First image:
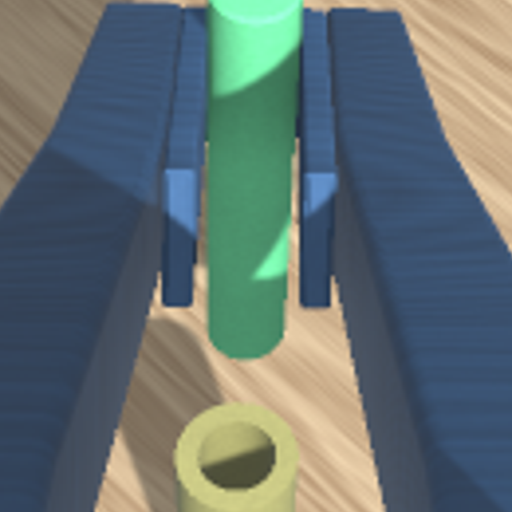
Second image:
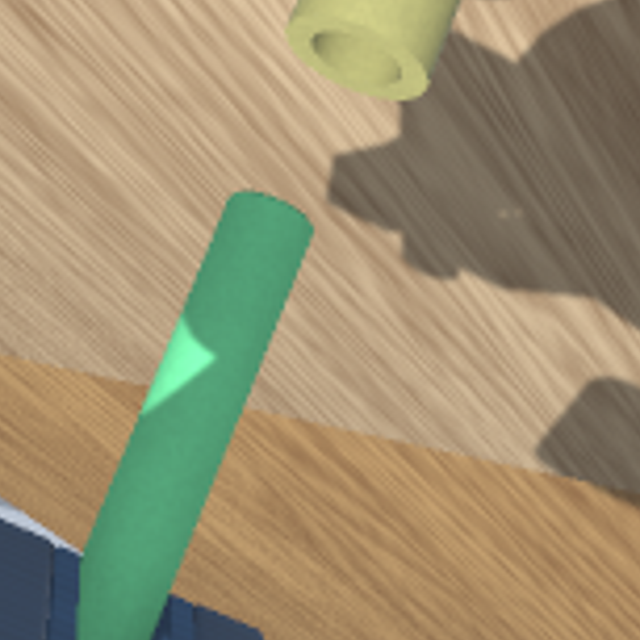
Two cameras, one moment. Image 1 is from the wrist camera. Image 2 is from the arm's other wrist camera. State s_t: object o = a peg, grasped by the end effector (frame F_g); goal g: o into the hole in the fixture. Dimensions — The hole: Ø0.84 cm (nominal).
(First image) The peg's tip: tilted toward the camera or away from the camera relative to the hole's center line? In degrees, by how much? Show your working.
Tip at (246, 329)
50 mm back along its center line: (254, 16)
If it were straight, that would be at (254, 16)
The difference has a component of 0.0 px toward the camera
At about 8.6 px/mm, that's 0.0 / 8.6 = 0.0 mm
Its rear end leans asin(0.0 / 50) = 0° that way
Final answer: 0 degrees
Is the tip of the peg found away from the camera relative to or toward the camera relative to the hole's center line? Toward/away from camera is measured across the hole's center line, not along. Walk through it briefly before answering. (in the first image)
The first image: tip at (246, 329), hole at (237, 455)
The second image: tip at (272, 211), hole at (356, 58)
Let g be the gap along the axis, d the offset away from the first image's camera, and s the offset to the right in the first image
s ≈ 0.6 mm
In the first image it looks 13.1 mm out along the axis: 0.49 g + 0.87 d = 13.1
In the second image it looks 15.0 mm out along the axis: 0.91 g + 0.41 d - 0.06 s = 15.0
Solving: g = 13.1 mm, d = 7.7 mm
Final answer: away
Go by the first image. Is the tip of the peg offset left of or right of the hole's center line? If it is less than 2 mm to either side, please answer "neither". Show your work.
Tip at (246, 329), hole at (237, 455)
Gap along the axis ≈ 13.1 mm
Pushed straight in, it lands at (244, 393)
Its miss has a component of 5.4 px right
Scale that way ≈ 9.22 px/mm
Offset = 5.4 / 9.22 = 0.6 mm
Final answer: neither
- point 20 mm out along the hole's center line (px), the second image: (273, 262)
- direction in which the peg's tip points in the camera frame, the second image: [0.35, -0.92, 0.19]
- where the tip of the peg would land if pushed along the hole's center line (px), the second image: (325, 83)
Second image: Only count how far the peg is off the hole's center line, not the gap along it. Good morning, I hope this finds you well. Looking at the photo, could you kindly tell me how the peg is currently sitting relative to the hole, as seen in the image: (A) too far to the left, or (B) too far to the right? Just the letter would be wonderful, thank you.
A
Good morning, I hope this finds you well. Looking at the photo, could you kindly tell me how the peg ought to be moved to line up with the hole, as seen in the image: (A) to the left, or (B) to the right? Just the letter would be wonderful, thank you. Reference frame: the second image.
B
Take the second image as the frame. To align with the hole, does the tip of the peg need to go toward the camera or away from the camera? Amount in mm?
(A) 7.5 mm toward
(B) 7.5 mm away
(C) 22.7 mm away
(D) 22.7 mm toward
A
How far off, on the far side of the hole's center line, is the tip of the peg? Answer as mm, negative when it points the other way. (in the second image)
7.5
